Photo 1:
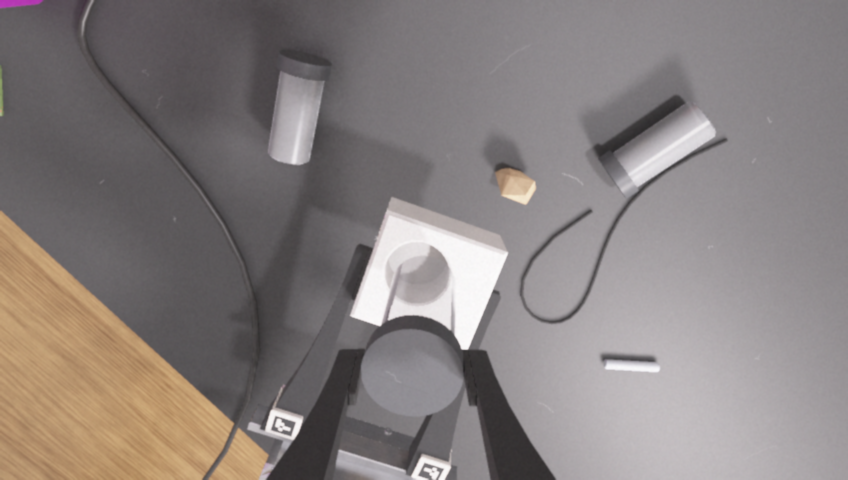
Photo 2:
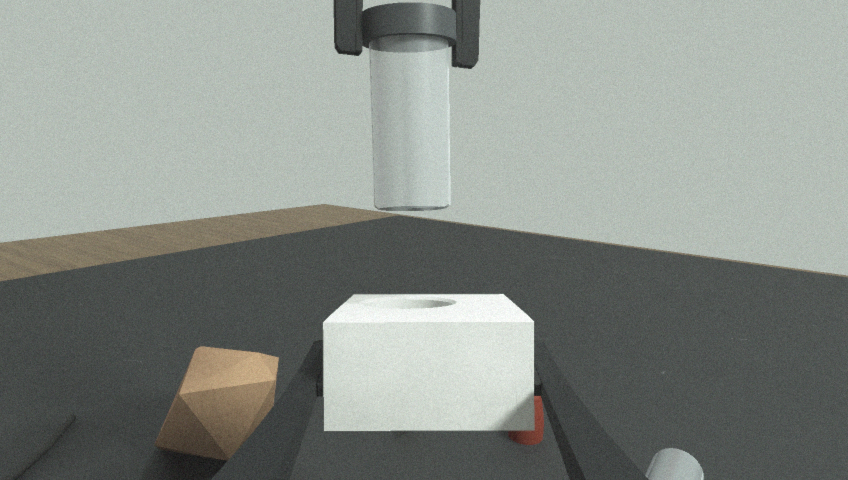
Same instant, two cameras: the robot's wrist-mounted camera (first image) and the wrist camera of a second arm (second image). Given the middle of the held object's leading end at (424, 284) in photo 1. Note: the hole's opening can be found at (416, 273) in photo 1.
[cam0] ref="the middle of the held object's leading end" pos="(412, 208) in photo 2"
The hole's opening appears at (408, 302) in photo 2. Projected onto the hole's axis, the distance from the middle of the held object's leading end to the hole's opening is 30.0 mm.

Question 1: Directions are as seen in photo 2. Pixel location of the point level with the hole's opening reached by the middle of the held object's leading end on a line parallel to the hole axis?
(412, 299)
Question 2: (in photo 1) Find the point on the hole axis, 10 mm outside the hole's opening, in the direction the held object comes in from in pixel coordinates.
(416, 281)
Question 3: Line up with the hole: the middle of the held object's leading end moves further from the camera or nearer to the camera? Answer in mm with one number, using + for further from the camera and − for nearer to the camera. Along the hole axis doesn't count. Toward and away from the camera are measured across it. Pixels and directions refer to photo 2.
-6.8
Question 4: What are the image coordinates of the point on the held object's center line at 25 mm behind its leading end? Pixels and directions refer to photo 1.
(420, 315)
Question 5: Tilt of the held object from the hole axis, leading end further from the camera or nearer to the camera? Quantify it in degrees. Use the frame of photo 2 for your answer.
6° further
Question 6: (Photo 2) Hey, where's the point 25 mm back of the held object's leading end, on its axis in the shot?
(410, 131)
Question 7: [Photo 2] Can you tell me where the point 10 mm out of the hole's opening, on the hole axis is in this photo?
(408, 270)
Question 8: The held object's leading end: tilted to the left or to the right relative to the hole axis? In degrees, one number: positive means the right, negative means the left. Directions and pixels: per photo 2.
1
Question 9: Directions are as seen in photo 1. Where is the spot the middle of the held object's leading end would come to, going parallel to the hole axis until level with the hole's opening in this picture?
(424, 260)
